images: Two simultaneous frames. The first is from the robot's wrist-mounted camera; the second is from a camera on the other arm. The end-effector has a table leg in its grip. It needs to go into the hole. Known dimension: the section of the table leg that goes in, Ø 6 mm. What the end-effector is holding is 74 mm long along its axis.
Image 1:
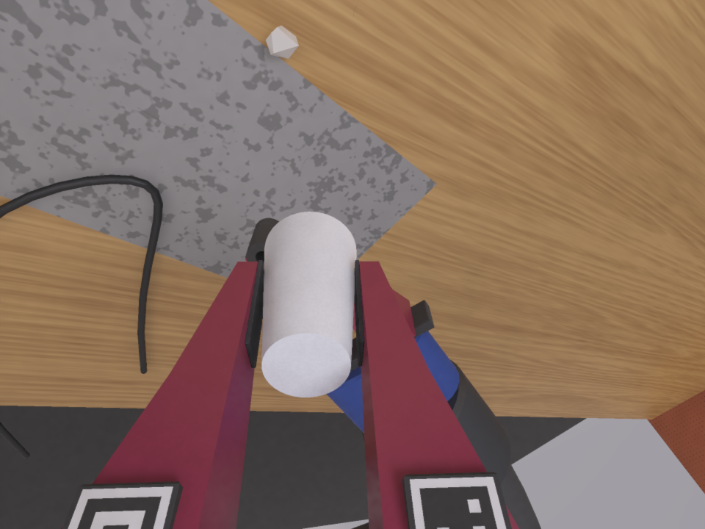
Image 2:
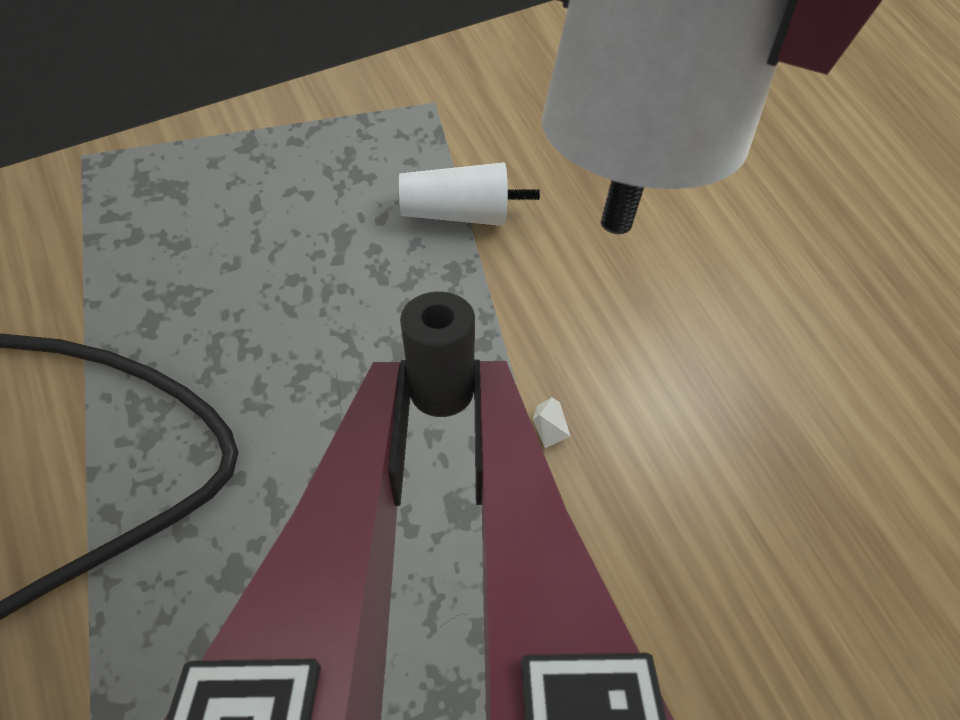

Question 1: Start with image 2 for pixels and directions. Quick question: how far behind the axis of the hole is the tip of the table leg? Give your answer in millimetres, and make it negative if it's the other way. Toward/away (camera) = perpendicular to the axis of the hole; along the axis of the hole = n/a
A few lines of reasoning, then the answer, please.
Image 2: leading end at [615, 224], hole at [437, 316]
Image 1: leading end at [311, 229], hole at [262, 257]
Let g be the gap along the axis, d the offset away from image 2's camera, and s the offset to the right in image 2
s ≈ 32.6 mm
In image 2 it looks 15.1 mm out along the axis: 0.68 g + 0.71 d - 0.15 s = 15.1
In image 1 it looks -15.5 mm out along the axis: 0.53 g - 0.58 d - 0.61 s = -15.5
Solving: g = 19.1 mm, d = 9.9 mm
So: 9.9

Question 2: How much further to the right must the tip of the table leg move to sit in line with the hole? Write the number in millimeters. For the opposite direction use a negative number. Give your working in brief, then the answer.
Leading end at [615, 224], hole at [437, 316]
Gap along the axis ≈ 19.1 mm
Pushed straight in, it lands at [597, 298]
Its miss has a component of 156.7 px to the right
Scale that way ≈ 4.81 px/mm
Offset = 156.7 / 4.81 = 32.6 mm
So: -32.6

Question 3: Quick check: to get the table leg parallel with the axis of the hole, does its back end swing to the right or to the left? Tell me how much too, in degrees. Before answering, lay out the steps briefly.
Leading end at [615, 224]
30 mm back along its center line: [664, 56]
If it were straight, that would be at [659, 55]
The difference has a component of 4.7 px to the right
At about 7.07 px/mm, that's 4.7 / 7.07 = 0.7 mm
Its back end leans asin(0.7 / 30) = 1° that way, so its leading end points to the left
So: Left, 1°
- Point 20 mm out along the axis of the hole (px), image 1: [256, 282]
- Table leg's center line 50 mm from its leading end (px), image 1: [308, 307]
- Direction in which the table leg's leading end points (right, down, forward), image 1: [-0.07, -0.52, 0.85]
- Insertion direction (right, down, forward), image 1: [-0.05, -0.53, 0.85]
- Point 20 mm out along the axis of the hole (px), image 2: [433, 239]
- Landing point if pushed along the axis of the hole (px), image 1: [313, 209]

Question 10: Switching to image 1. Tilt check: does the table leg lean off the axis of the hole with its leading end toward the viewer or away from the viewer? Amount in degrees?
Away, 1°

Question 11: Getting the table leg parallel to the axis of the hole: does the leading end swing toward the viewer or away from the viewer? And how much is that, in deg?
Toward, 1°
